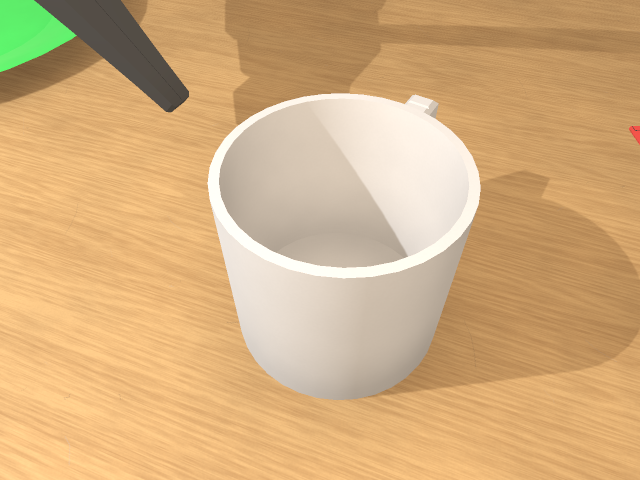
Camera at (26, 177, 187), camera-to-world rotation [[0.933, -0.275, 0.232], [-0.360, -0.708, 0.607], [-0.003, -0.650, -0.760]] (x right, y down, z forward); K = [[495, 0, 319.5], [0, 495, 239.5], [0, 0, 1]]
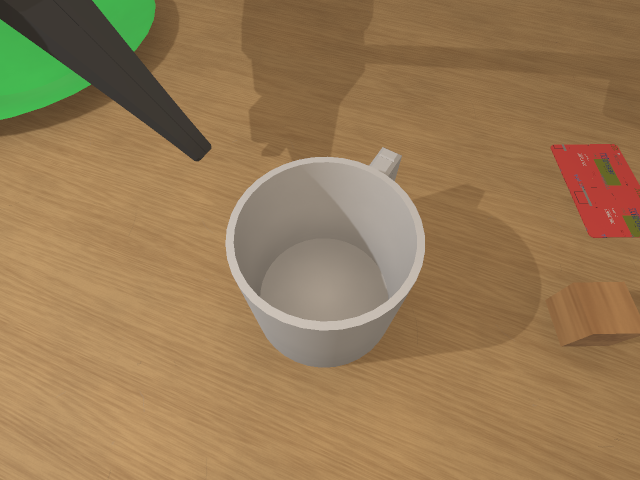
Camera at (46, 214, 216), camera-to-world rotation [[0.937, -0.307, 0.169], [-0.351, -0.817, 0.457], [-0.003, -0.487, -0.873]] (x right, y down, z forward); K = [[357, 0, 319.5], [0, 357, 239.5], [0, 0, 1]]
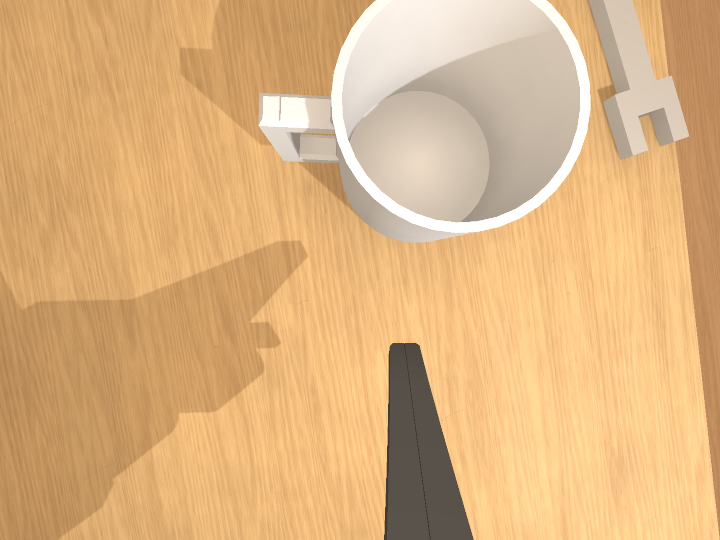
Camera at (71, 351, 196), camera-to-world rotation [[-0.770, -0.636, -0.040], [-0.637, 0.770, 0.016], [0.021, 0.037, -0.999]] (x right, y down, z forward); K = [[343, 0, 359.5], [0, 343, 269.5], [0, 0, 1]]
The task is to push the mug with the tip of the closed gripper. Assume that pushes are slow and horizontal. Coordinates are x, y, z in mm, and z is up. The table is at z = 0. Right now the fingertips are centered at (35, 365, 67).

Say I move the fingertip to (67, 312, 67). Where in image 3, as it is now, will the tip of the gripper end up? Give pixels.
(427, 183)

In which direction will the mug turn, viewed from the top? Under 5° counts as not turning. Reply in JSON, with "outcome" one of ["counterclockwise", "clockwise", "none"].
{"outcome": "none"}

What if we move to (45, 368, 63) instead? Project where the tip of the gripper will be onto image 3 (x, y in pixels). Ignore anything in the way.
(376, 332)

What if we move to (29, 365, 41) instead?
(405, 339)
